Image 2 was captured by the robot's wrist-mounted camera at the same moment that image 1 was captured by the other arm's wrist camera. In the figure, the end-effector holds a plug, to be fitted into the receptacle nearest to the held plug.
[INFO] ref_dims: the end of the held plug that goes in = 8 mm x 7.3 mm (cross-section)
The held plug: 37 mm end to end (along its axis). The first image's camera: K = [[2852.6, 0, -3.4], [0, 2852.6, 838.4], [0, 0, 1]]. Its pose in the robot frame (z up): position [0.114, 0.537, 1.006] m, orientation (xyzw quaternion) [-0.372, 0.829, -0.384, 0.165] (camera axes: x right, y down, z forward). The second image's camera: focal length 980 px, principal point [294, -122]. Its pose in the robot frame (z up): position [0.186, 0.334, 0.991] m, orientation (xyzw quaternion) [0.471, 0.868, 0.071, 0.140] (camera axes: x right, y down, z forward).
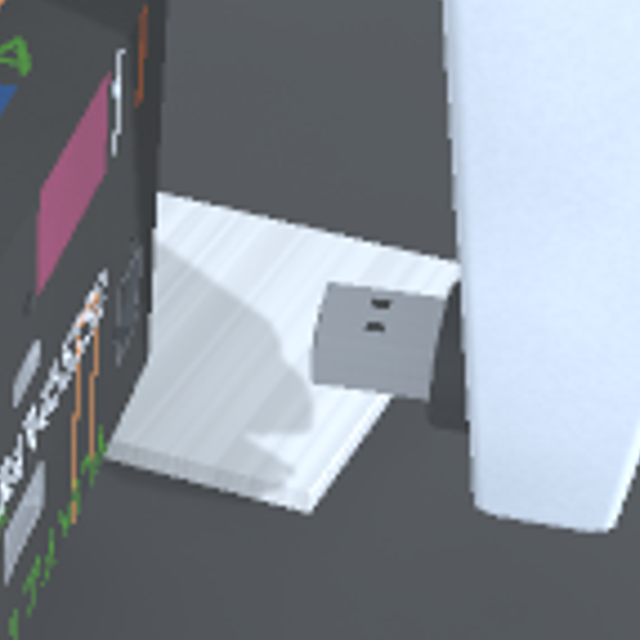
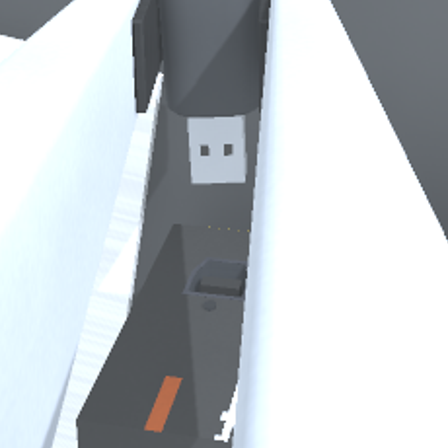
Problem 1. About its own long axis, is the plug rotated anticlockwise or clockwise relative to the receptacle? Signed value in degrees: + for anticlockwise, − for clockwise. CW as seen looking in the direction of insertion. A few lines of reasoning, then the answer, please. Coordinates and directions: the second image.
Across its leading end, its midline runs from [194, 171] to [246, 170]
Matched to the receptacle, that would run from [195, 169] to [245, 172]
So it's rolled about 10° anticlockwise
So: +10
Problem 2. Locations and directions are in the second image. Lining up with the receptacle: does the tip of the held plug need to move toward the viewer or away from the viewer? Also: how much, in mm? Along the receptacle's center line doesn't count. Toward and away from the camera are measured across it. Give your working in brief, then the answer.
The second image: leading end at [220, 171], receptacle at [220, 278]
The first image: leading end at [318, 336], receptacle at [127, 307]
Let g be the gap along the axis, d the offset away from the second image's camera, and s the offset to the right in the second image
s ≈ 0.5 mm
In the second image it looks 15.2 mm out along the axis: 0.8 g + 0.6 d = 15.2
In the first image it looks 0.0 mm across the axis (down is positive): 0.69 d + 0.72 s = 0.0
Solving: g = 19.4 mm, d = -0.5 mm
So: away, 0.5 mm
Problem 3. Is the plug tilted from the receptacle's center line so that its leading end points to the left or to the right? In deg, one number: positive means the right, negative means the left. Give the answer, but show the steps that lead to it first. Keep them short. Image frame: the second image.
Leading end at [220, 171]
20 mm back along its center line: [213, 50]
If it were straight, that would be at [216, 51]
The difference has a component of 3.1 px to the left
At about 6.77 px/mm, that's 3.1 / 6.77 = 0.5 mm
Its tail end leans asin(0.5 / 20) = 1° that way, so its leading end points to the right
So: +1
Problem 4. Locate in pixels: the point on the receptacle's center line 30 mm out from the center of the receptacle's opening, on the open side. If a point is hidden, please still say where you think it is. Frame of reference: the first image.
[425, 353]
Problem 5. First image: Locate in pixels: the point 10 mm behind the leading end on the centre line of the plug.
[419, 350]
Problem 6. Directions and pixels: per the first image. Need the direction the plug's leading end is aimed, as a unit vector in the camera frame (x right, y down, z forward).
[-0.97, -0.17, 0.18]
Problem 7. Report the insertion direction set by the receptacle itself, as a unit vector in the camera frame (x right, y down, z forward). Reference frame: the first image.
[-0.96, -0.19, 0.20]
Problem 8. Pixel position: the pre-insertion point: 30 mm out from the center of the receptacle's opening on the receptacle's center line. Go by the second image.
[215, 107]
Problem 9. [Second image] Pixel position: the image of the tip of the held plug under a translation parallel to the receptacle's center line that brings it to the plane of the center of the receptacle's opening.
[223, 280]
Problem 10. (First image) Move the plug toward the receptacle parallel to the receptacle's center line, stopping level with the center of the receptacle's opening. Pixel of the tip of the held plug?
[126, 307]
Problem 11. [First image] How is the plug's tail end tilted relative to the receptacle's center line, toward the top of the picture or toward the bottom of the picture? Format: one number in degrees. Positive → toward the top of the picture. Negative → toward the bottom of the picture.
+1
